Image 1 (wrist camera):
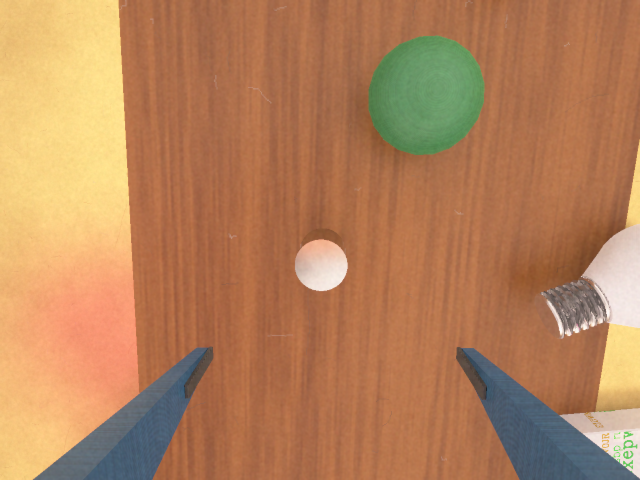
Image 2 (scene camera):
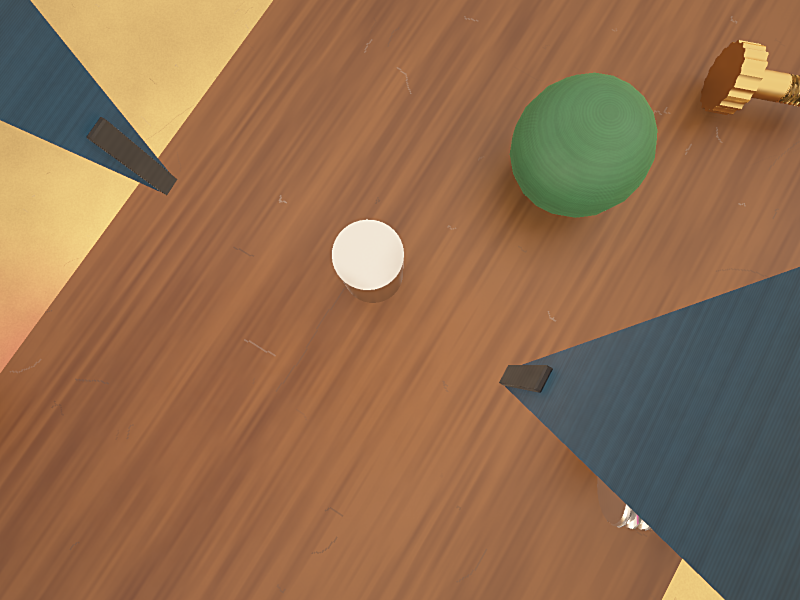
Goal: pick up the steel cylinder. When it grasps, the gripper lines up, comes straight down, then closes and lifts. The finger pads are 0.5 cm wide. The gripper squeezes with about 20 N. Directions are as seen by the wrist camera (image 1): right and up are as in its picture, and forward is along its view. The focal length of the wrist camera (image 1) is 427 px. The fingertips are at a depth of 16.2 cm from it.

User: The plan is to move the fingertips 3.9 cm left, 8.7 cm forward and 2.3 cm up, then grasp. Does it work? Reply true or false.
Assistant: false

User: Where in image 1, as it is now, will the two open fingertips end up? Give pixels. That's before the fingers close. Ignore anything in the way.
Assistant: (184, 273) and (341, 272)

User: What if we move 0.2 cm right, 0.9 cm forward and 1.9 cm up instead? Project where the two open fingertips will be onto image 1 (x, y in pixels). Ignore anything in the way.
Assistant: (224, 300) and (455, 300)

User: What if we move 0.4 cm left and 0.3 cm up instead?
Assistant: (201, 343) and (444, 343)
